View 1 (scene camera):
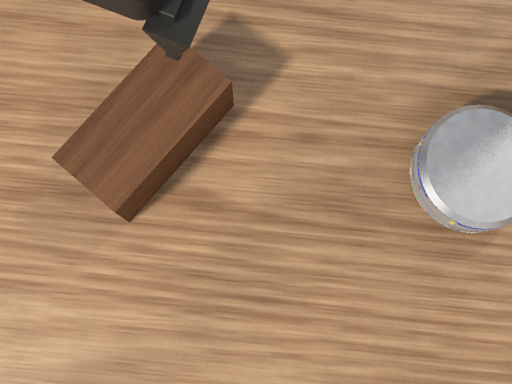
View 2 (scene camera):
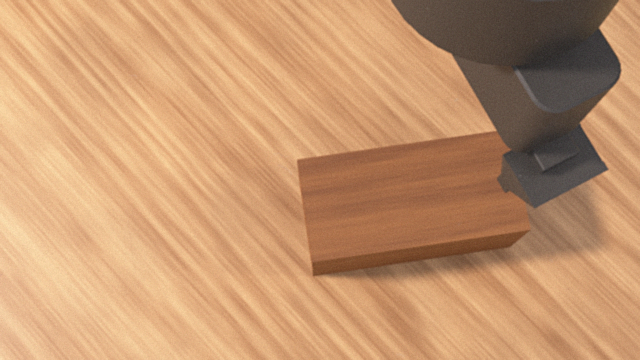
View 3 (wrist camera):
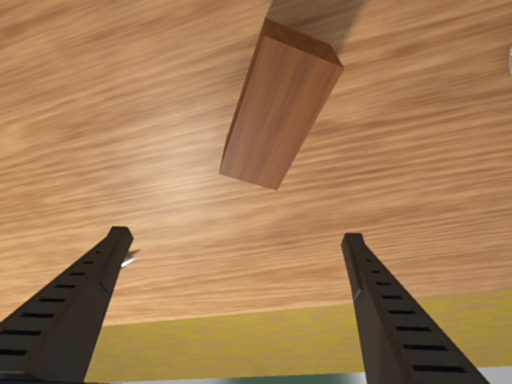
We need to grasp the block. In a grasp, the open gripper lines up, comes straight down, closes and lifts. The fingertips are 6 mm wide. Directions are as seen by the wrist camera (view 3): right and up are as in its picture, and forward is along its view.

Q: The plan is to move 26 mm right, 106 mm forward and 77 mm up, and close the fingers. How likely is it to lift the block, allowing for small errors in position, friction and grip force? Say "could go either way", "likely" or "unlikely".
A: likely

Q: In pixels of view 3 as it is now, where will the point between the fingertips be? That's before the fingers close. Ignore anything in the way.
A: (278, 117)

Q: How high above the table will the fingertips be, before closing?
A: 33 mm

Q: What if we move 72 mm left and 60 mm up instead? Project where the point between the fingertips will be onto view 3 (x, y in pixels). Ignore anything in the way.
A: (61, 91)

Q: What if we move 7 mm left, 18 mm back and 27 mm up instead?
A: (211, 165)

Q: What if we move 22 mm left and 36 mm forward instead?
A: (200, 225)

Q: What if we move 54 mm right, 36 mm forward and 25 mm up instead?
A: (340, 178)

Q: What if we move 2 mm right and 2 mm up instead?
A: (240, 231)

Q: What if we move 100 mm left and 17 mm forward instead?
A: (29, 229)

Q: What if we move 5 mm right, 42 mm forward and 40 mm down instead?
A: (249, 294)
